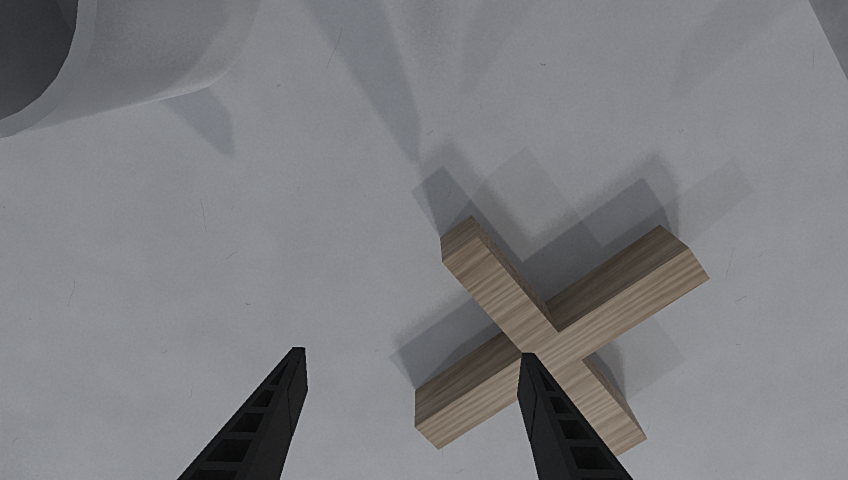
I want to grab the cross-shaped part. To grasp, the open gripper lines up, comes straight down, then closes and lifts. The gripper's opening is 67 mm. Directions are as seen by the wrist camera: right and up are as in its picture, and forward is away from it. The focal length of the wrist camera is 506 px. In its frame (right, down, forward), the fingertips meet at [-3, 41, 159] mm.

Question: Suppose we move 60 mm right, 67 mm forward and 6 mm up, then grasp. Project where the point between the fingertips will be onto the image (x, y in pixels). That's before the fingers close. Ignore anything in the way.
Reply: [551, 319]

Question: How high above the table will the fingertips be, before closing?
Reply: 8 mm

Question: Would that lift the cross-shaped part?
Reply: Yes.
